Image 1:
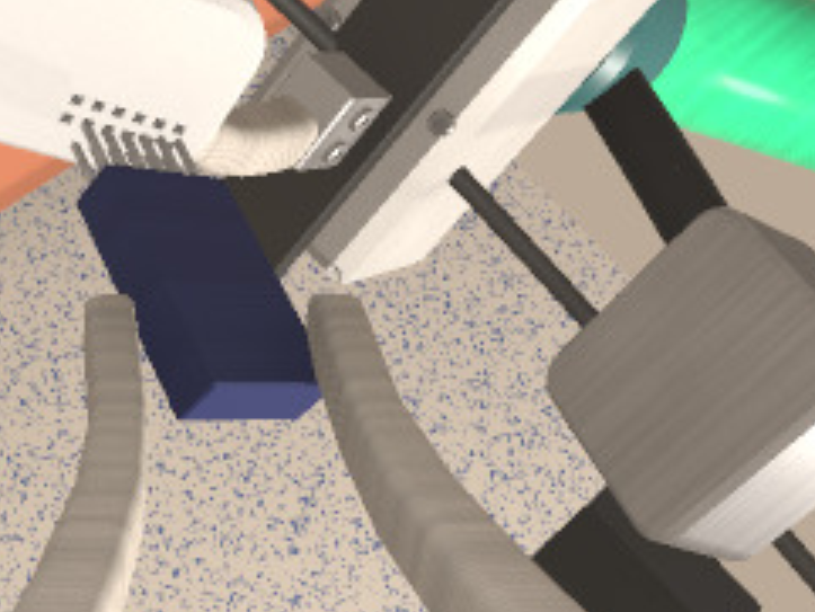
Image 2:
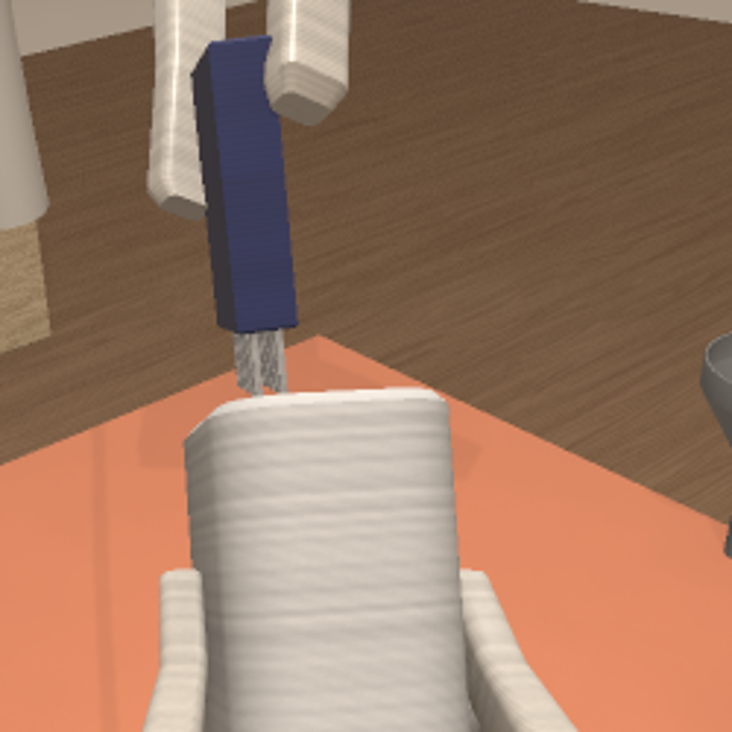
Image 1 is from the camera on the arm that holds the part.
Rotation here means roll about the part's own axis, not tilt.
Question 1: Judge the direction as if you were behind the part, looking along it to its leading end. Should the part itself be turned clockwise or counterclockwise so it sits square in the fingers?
counterclockwise
